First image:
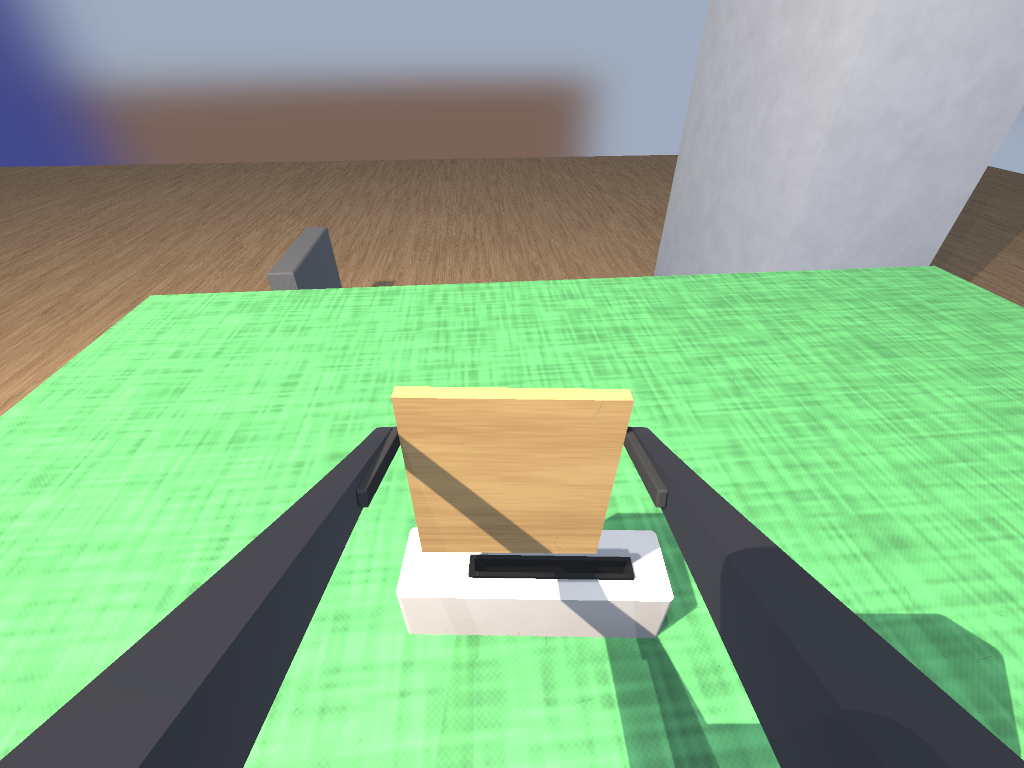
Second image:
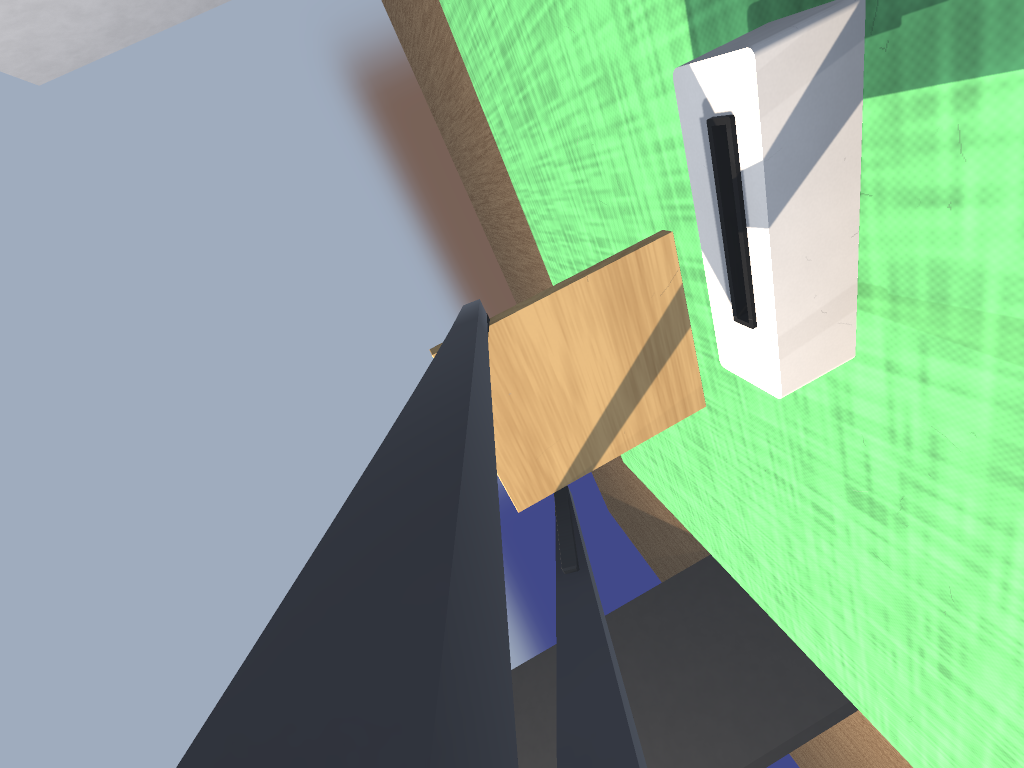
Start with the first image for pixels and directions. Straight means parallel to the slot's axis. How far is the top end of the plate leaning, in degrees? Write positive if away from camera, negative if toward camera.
-2°

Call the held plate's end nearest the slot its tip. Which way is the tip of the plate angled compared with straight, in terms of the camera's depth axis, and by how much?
Away from the camera, 2°

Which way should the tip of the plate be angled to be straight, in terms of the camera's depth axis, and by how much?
Toward the camera, 2°

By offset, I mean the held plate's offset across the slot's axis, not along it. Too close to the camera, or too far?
Too close.

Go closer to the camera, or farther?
Farther.

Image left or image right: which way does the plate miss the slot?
Image left

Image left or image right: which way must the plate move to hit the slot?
Image right

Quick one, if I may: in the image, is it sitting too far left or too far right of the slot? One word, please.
left
